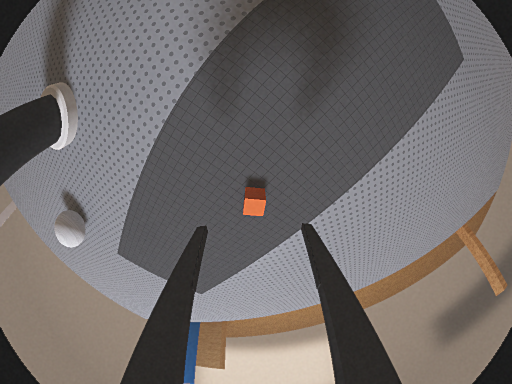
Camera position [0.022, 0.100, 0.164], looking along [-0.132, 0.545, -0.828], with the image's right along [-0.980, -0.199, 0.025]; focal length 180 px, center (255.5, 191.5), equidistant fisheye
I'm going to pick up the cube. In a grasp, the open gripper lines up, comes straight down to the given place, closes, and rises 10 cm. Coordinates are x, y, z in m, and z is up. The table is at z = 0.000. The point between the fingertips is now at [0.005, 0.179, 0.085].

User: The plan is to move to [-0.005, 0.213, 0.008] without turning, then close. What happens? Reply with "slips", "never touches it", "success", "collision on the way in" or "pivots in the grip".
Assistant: success
